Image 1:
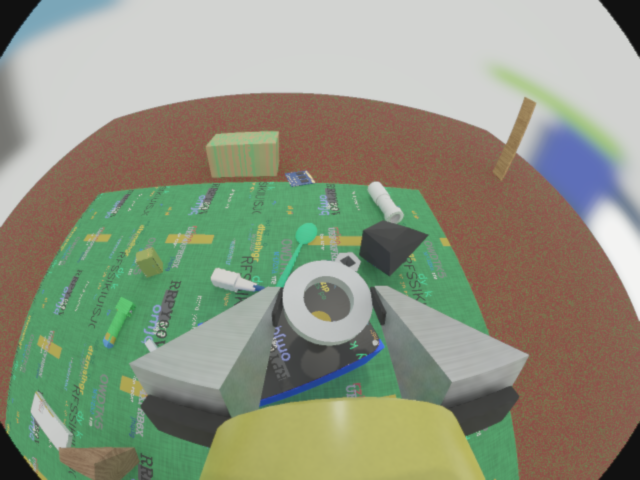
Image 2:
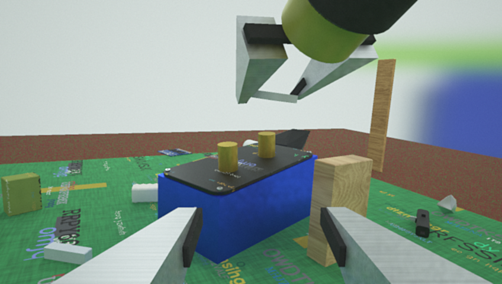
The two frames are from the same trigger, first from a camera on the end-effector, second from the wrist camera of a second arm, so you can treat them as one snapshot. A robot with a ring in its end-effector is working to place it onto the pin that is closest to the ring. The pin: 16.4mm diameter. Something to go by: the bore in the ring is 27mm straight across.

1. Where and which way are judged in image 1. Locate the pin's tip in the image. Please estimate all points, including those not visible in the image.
[318, 322]
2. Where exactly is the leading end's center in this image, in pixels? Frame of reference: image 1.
[326, 303]
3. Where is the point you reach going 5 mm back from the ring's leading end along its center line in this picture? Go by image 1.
[328, 299]
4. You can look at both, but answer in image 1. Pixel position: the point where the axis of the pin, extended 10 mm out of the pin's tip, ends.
[318, 316]
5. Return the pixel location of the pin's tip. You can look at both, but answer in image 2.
[266, 133]
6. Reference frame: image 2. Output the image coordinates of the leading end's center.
[271, 99]
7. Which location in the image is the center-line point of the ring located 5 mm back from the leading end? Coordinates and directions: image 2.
[271, 94]
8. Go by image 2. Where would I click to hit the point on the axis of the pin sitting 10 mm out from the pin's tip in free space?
[266, 123]
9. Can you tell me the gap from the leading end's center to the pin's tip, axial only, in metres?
0.0316 m
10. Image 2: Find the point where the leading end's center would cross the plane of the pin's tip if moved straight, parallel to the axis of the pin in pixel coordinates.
[271, 133]
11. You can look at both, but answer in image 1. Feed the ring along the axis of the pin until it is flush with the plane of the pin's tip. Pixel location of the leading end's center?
[325, 322]
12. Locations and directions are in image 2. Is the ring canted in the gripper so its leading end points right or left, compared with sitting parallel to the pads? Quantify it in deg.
Hard to tell from this view: somewhere between 22.0 degrees left and 14.0 degrees right. I'd look again from closer, or from another side.
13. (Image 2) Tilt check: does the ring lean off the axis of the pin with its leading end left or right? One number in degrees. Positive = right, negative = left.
-8.3
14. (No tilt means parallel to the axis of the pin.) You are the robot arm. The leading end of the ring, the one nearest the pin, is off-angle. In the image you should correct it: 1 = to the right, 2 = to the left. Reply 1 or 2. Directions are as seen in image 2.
1
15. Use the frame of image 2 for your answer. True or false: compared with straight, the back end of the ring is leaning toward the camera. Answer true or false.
false
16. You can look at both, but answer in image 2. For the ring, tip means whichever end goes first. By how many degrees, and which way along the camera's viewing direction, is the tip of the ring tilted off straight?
5.3° toward the camera
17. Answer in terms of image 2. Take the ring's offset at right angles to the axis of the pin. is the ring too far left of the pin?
no
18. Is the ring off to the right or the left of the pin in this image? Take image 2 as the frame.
The right
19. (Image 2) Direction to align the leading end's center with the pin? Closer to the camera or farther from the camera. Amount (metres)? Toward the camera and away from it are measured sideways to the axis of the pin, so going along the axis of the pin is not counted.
closer, 0.0016 m
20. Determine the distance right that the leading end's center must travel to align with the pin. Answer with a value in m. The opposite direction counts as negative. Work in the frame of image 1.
-0.0045
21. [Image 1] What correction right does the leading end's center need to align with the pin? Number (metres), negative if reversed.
-0.0045
